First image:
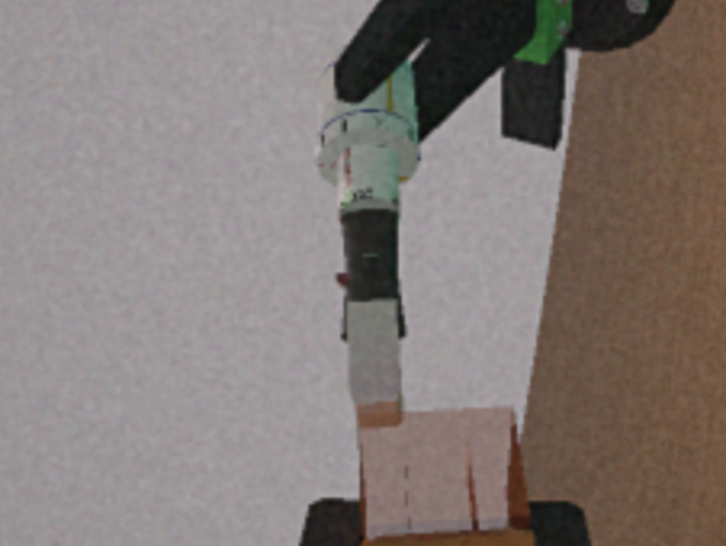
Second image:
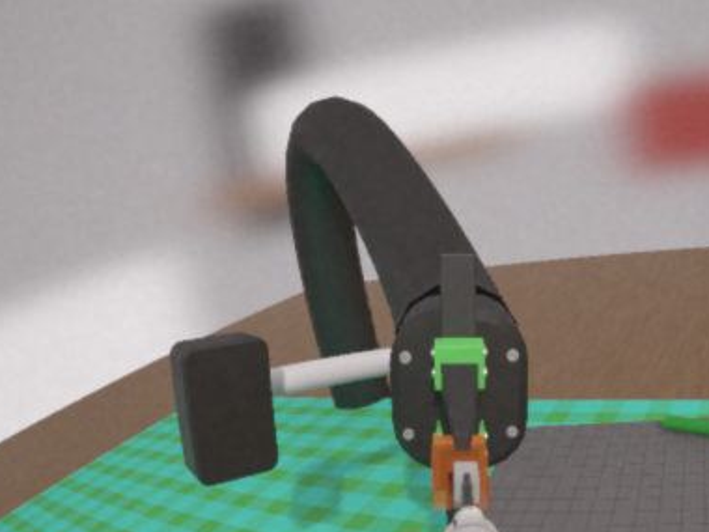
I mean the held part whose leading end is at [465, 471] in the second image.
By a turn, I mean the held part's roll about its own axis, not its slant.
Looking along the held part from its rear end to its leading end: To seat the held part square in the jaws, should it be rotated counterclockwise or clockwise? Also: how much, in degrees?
0°
